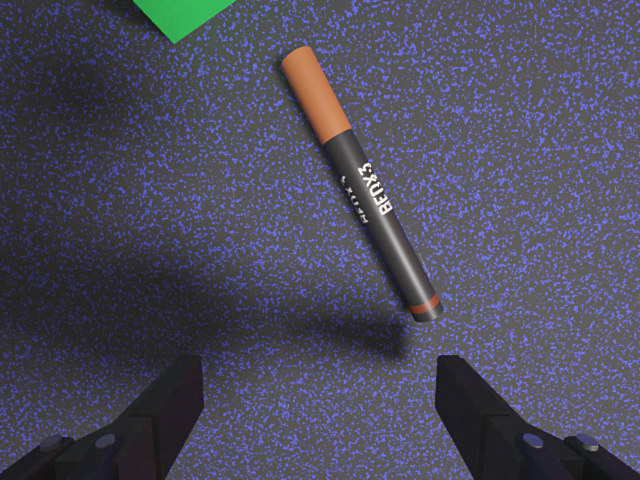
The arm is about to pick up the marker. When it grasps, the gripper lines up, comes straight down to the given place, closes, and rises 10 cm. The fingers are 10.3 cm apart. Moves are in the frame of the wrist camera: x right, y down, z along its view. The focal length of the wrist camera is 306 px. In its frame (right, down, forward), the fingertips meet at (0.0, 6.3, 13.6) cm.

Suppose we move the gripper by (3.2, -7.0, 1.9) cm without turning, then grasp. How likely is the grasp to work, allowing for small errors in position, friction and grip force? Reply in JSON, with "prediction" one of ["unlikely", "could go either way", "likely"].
{"prediction": "likely"}

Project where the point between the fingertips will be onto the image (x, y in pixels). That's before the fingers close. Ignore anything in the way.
(382, 225)
